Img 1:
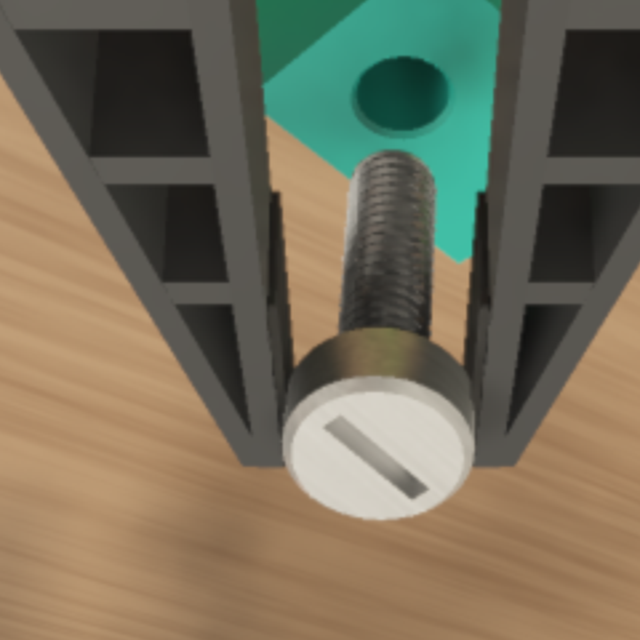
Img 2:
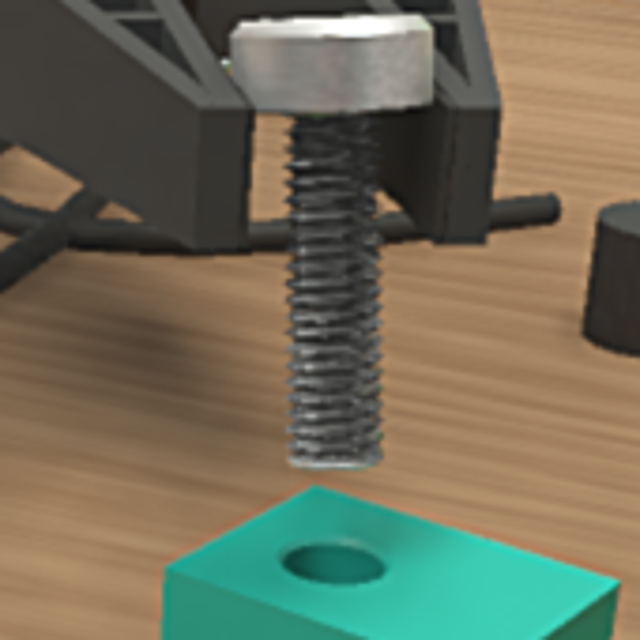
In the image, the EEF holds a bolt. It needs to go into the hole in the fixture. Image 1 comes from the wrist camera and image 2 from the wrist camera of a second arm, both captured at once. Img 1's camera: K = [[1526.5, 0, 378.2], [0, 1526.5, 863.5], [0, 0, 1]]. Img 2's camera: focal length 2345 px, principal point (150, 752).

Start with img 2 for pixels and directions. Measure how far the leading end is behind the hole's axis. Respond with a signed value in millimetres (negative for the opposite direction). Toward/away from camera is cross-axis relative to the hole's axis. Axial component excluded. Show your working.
Img 2: leading end at (335, 461), hole at (334, 560)
Img 1: leading end at (392, 186), hole at (402, 98)
Let g be the gap along the axis, d the offset away from img 2's camera, and s the offset to the right in img 2
s ≈ -0.8 mm
In img 2 it looks 9.8 mm out along the axis: 0.91 g + 0.42 d = 9.8
In img 1 it looks 8.8 mm out along the axis: 0.7 g - 0.68 d + 0.21 s = 8.8
Solving: g = 11.4 mm, d = -1.4 mm
So: -1.4

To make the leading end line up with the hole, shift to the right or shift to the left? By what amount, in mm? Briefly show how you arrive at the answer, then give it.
Leading end at (335, 461), hole at (334, 560)
Gap along the axis ≈ 11.4 mm
Pushed straight in, it lands at (326, 565)
Its miss has a component of 7.9 px to the left
Scale that way ≈ 9.75 px/mm
Offset = 7.9 / 9.75 = 0.8 mm
So: 0.8 mm right

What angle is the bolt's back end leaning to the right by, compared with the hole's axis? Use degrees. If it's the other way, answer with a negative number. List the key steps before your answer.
Leading end at (335, 461)
30 mm back along its center line: (332, 153)
If it were straight, that would be at (361, 164)
The difference has a component of 30.2 px to the left
At about 10.55 px/mm, that's 30.2 / 10.55 = 2.9 mm
Its back end leans asin(2.9 / 30) = 6° that way, so its leading end points to the right
So: -6

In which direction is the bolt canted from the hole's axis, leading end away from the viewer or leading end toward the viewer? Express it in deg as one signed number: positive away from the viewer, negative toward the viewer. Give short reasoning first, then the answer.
If it were straight, the bolt would be seen about 68° from end-on
It's seen about 78° from end-on
Its back end leans 78 - 68 = 10° away from the viewer, so its leading end points toward the viewer
So: -10

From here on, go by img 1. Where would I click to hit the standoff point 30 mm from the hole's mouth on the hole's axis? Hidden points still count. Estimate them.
(404, 317)

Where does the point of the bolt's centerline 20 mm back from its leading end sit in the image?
(386, 306)

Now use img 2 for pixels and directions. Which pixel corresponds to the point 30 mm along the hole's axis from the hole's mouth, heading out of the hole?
(359, 278)

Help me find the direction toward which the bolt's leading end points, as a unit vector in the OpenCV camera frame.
[0.03, 0.95, 0.32]

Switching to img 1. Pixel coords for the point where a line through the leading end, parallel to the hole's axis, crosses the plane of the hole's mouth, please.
(392, 106)
